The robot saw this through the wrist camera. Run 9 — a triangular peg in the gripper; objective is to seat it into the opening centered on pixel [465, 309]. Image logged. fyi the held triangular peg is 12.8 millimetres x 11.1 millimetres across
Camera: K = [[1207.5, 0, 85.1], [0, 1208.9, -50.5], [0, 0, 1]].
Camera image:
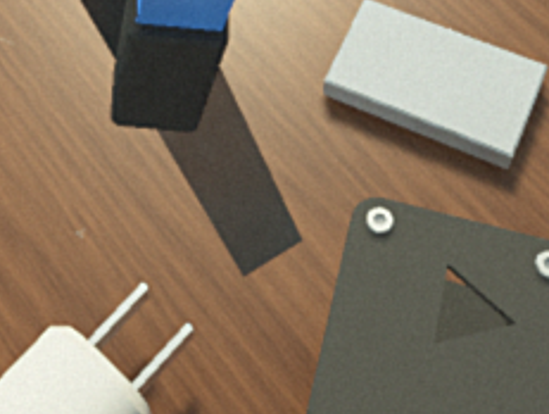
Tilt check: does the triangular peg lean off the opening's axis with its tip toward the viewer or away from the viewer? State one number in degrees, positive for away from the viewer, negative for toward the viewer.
0
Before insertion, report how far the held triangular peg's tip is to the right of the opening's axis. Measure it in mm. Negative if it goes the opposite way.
-37.7
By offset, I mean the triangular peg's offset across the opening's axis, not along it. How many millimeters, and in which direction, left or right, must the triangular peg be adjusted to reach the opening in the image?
37.7 mm, right
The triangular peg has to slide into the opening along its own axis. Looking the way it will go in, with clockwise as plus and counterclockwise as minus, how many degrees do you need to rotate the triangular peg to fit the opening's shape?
+15°
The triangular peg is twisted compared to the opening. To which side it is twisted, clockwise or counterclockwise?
Counterclockwise
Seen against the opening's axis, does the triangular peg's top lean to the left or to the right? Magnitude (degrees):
left, 13°
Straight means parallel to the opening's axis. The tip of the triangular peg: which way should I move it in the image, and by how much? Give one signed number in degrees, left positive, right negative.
13°
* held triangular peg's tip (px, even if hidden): [264, 245]
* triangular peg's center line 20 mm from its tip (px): [238, 196]
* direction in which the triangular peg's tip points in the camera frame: [0.33, 0.60, 0.73]
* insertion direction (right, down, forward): [0.12, 0.57, 0.81]
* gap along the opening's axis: 12.4 mm
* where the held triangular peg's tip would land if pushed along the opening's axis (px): [264, 268]
